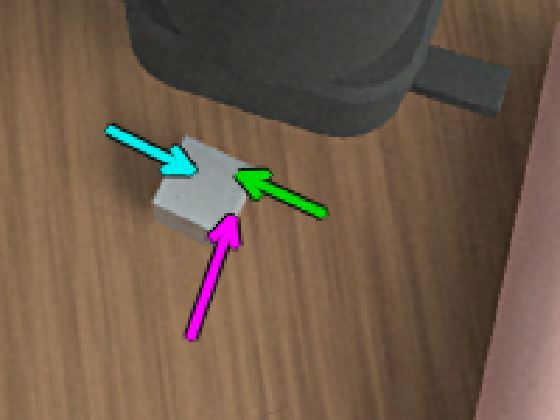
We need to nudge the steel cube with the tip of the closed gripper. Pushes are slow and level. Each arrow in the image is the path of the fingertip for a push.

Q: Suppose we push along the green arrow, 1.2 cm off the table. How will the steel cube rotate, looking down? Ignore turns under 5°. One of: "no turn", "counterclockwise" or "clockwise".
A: counterclockwise

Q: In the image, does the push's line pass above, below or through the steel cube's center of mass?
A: Above it

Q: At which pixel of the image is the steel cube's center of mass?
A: (203, 195)

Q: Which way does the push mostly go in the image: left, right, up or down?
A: left

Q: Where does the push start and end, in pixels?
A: From (322, 213) to (241, 175)
